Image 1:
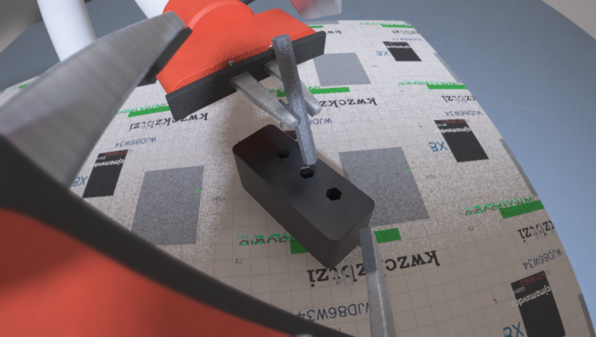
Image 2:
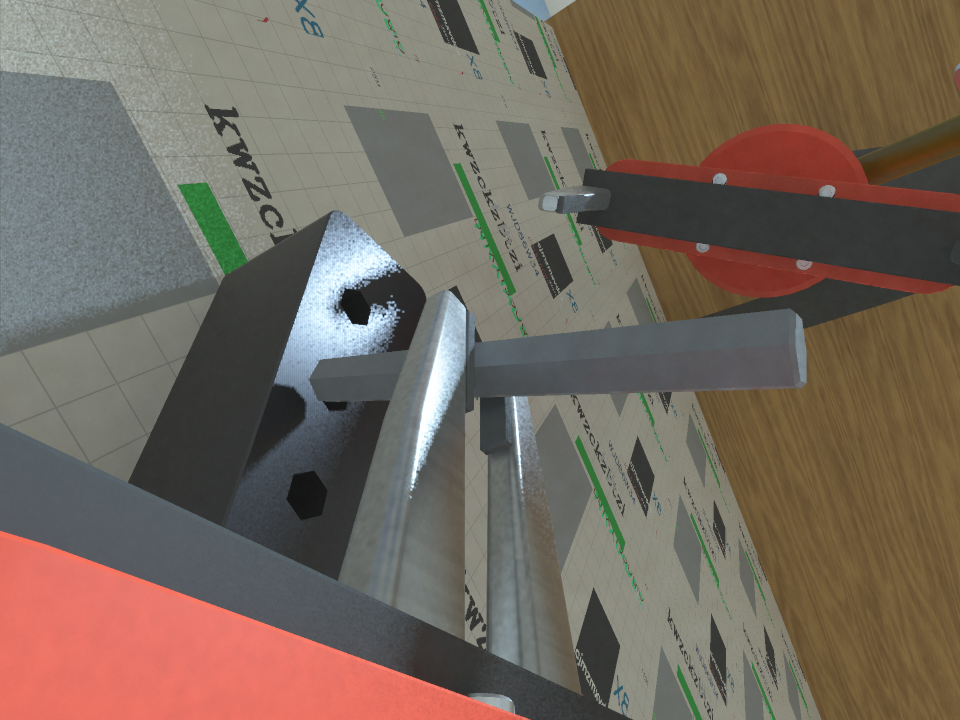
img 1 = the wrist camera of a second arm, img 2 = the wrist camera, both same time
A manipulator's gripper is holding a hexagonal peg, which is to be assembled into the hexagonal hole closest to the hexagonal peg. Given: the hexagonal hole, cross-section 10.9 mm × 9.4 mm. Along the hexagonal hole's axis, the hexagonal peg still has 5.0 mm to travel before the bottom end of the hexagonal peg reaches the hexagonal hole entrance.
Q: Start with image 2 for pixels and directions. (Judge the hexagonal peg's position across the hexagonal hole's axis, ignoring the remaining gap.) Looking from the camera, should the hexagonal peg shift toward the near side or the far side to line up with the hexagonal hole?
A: Far side
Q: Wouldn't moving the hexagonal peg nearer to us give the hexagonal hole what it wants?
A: No
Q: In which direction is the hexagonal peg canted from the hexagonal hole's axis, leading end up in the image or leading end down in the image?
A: up
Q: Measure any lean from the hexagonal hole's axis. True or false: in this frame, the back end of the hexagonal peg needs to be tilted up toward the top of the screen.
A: True
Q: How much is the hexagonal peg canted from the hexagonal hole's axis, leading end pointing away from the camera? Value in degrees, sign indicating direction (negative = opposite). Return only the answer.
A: 10
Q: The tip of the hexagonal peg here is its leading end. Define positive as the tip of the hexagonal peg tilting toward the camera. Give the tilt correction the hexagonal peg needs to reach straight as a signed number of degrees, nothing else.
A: 10
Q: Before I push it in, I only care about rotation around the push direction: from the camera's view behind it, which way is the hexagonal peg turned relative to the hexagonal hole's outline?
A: Clockwise
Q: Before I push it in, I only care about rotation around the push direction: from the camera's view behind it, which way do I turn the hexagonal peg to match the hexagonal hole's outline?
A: Counterclockwise
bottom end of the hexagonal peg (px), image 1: (310, 161)
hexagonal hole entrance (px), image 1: (307, 172)
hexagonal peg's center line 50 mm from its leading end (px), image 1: (295, 98)
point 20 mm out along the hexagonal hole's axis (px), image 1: (306, 153)
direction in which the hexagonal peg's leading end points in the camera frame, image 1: [0.21, 0.75, 0.62]
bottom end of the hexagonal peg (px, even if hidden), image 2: (327, 381)
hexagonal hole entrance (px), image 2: (334, 389)
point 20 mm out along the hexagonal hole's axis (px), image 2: (399, 366)
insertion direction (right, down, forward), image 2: [-0.82, 0.29, 0.49]
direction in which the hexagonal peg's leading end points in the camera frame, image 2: [-0.79, 0.07, 0.61]
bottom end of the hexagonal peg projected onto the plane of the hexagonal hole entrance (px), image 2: (312, 386)
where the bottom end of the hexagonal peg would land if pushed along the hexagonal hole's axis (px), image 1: (310, 165)
